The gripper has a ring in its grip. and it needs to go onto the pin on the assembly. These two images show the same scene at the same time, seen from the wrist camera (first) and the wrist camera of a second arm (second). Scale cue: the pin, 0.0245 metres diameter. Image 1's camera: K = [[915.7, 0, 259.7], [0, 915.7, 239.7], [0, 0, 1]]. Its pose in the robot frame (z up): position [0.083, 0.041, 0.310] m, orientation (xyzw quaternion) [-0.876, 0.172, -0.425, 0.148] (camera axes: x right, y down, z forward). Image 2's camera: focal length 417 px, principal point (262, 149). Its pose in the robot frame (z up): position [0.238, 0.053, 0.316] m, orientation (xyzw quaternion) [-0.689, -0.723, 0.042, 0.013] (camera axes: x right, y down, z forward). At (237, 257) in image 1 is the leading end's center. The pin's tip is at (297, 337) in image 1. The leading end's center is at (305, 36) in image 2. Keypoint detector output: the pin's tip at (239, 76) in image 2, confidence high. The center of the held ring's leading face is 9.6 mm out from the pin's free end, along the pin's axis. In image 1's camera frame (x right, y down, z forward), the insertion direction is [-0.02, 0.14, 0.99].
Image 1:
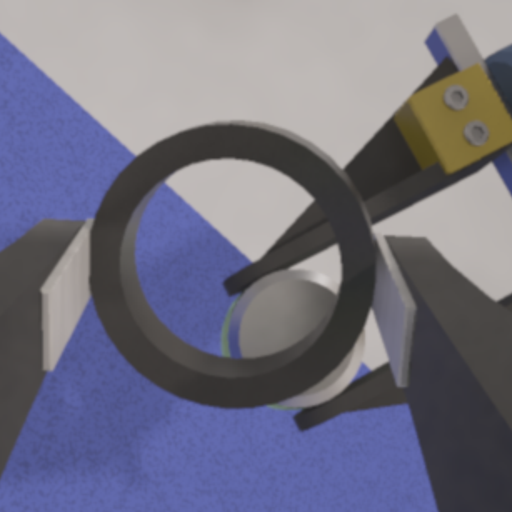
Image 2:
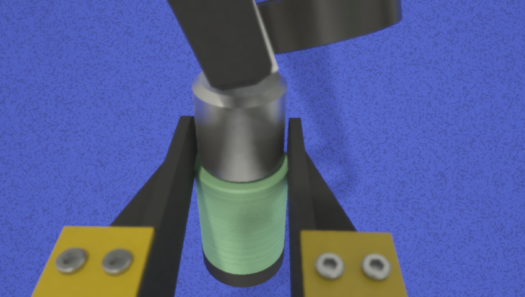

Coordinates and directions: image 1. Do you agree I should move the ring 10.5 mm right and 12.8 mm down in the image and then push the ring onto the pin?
Not yet. Tilt the ring's rear end 8° right and 19° up in the image, pivoting on its leading end. Then make that move, and push it straight on.
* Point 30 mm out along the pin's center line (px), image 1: (310, 330)
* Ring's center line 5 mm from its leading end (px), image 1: (233, 264)
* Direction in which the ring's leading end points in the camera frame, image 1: [0.12, -0.19, 0.97]
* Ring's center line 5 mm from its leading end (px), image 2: (301, 15)
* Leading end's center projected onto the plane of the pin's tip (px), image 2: (302, 71)
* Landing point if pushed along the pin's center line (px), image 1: (237, 264)
